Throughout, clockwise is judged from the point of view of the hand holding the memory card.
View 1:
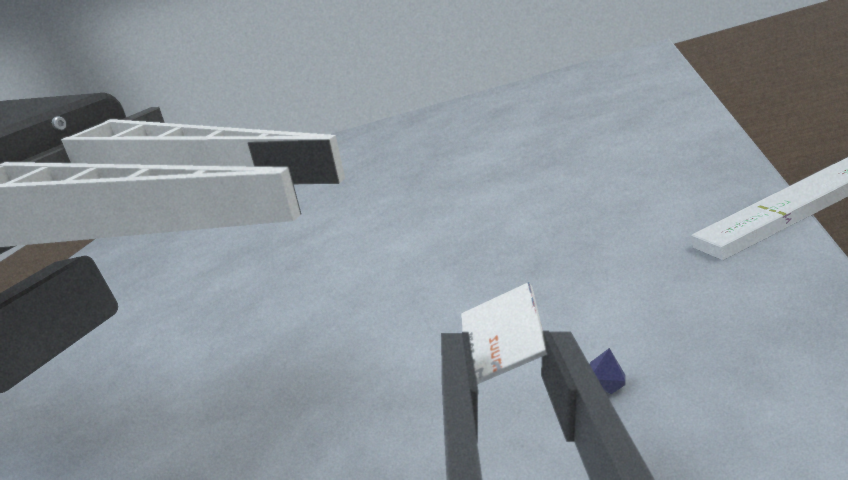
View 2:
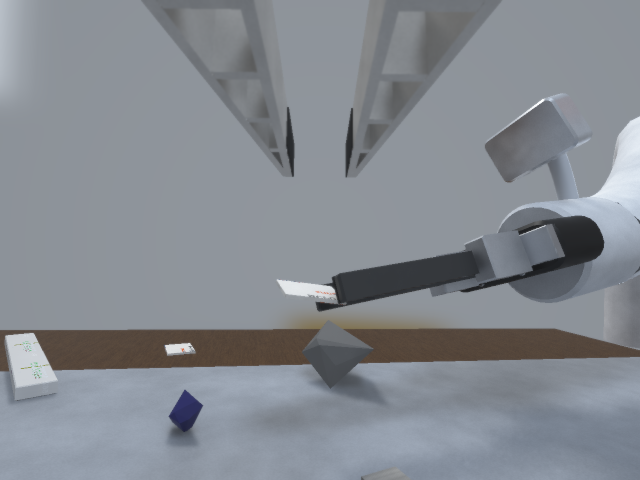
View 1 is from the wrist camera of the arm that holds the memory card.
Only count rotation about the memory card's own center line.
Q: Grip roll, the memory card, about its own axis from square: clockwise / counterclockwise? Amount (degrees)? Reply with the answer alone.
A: 29.9° counterclockwise
